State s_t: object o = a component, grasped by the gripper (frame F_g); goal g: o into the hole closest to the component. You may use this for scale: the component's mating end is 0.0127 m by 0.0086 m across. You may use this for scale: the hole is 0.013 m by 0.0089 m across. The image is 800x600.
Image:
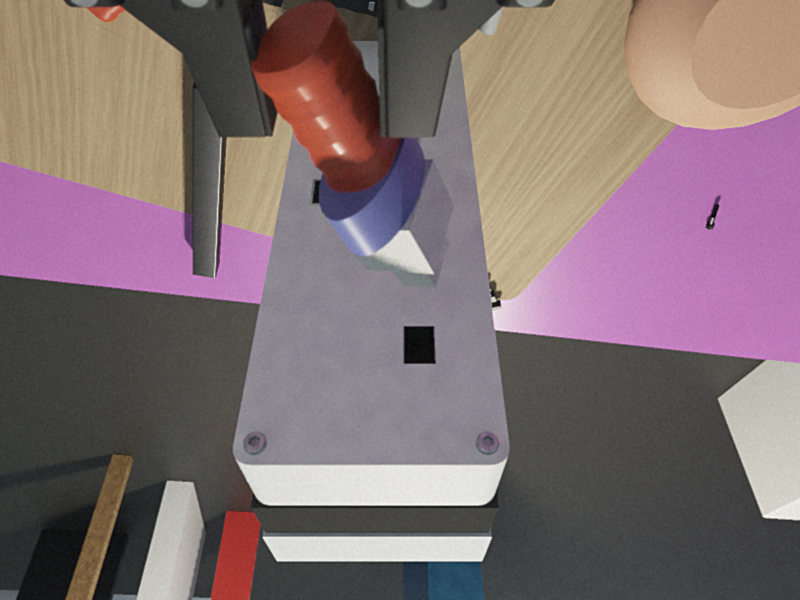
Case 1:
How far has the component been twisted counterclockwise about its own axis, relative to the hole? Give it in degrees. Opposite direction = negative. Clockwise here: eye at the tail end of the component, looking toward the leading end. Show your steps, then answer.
Across its leading end, its midline runs from [411, 264] to [442, 266]
Matched to the hole, that would run from [410, 269] to [442, 261]
So it's rolled about 19° clockwise
Answer: -19
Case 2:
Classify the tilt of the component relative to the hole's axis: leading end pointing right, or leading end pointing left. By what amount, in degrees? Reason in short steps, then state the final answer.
Leading end at [426, 265]
50 mm back along its center line: [333, 106]
If it were straight, that would be at [436, 71]
The difference has a component of 100.6 px left
At about 5.79 px/mm, that's 100.6 / 5.79 = 17.4 mm
Its tail end leans asin(17.4 / 50) = 20° that way, so its leading end points right
Answer: 20° right
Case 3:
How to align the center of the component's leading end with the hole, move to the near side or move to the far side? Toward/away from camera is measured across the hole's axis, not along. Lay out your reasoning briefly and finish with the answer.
Leading end at [426, 265], hole at [419, 344]
Gap along the axis ≈ 32.2 mm
Pushed straight in, it lands at [422, 341]
Its miss has a component of 3.2 px to the far side
Scale that way ≈ 2.93 px/mm
Offset = 3.2 / 2.93 = 1.1 mm
Answer: Near side
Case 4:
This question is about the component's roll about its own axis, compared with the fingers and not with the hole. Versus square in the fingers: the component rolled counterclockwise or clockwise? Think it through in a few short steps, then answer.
Across its leading end, its midline runs from [411, 264] to [442, 266]
Square in the fingers, that would run from [410, 268] to [442, 261]
So it's rolled about 18° clockwise
Answer: Clockwise
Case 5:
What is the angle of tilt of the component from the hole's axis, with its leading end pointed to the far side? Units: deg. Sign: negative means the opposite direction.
+7
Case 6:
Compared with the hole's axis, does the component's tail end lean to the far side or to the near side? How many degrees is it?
7° to the near side
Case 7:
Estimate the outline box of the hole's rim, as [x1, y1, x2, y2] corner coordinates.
[403, 325, 435, 364]
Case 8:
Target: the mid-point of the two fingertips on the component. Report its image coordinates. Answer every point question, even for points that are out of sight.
[329, 118]
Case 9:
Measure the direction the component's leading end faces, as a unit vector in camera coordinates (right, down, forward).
[0.35, 0.50, 0.79]
